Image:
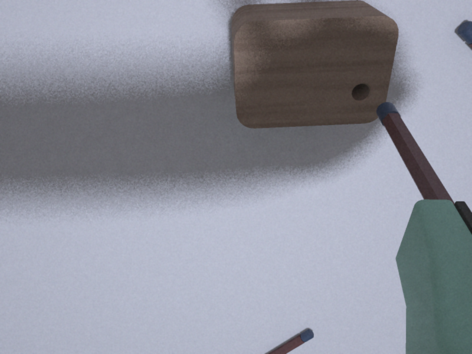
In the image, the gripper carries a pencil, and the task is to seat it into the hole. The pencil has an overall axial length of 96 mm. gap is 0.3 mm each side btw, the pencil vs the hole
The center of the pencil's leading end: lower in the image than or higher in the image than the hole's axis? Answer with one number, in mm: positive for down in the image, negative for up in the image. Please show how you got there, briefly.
Leading end at (384, 109), hole at (361, 92)
Gap along the axis ≈ 17.7 mm
Pushed straight in, it lands at (370, 92)
Its miss has a component of 0.3 px up in the image
Scale that way ≈ 2.19 px/mm
Offset = 0.3 / 2.19 = 0.1 mm
So: -0.1

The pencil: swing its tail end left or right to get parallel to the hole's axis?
right

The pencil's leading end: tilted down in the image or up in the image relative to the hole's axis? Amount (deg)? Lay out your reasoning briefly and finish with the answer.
Leading end at (384, 109)
50 mm back along its center line: (429, 185)
If it were straight, that would be at (442, 178)
The difference has a component of 8.0 px down in the image
At about 2.88 px/mm, that's 8.0 / 2.88 = 2.8 mm
Its tail end leans asin(2.8 / 50) = 3° that way, so its leading end points up in the image
So: up, 3°

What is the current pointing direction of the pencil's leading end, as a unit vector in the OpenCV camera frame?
[0.02, -0.60, 0.80]
